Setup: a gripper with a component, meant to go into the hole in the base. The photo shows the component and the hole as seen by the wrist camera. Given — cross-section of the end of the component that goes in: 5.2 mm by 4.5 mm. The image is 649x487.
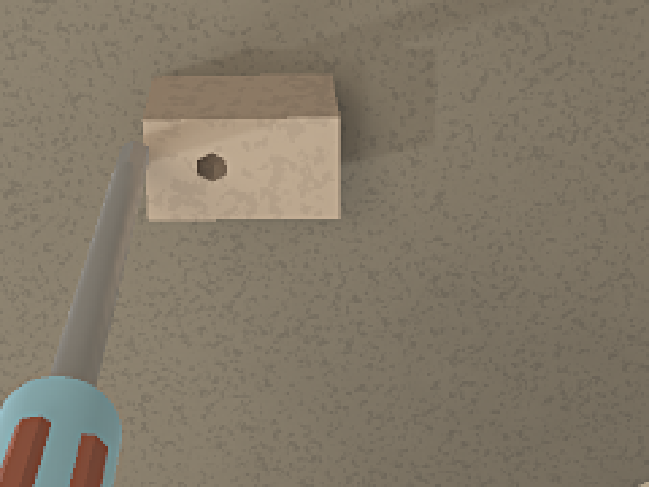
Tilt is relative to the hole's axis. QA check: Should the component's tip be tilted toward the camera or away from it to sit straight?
The tip should be tilted 3.8° toward the camera.
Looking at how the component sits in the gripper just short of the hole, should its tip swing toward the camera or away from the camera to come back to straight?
Its tip should swing 3.8° toward the camera.
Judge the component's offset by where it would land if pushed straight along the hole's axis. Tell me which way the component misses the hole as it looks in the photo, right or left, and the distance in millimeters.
Left, 13 millimeters
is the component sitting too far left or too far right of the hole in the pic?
too far left
